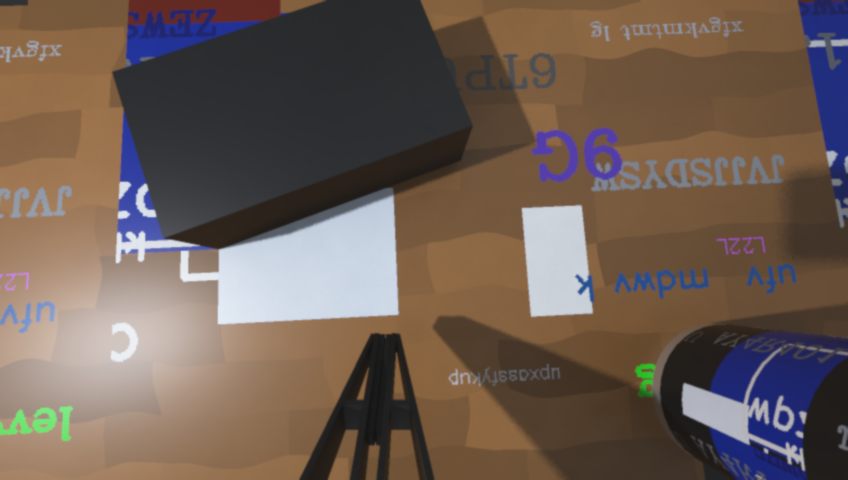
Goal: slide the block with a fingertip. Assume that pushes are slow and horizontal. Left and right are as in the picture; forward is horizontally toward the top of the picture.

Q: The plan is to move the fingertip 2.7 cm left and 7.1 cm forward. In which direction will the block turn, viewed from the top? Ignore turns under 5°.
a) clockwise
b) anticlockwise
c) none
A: c
